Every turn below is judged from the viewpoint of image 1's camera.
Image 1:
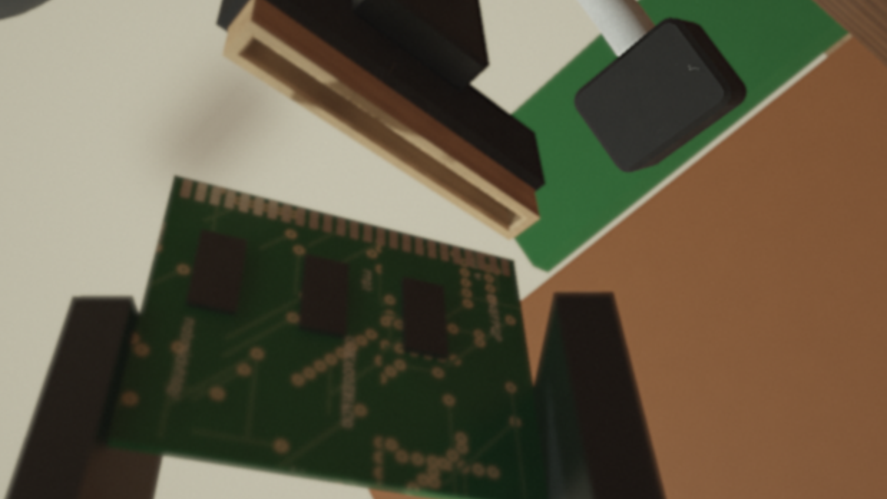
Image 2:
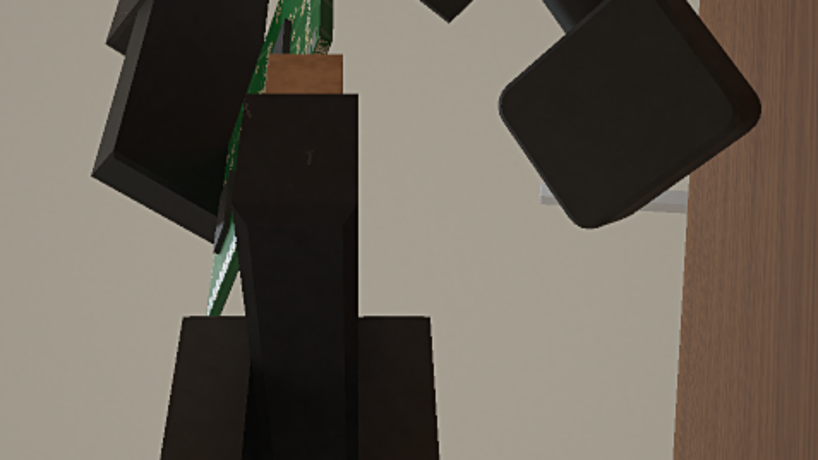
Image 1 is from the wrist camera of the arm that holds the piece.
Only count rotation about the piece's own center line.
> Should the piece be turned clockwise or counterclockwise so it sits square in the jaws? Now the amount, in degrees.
counterclockwise, 20°
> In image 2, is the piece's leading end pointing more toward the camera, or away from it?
toward
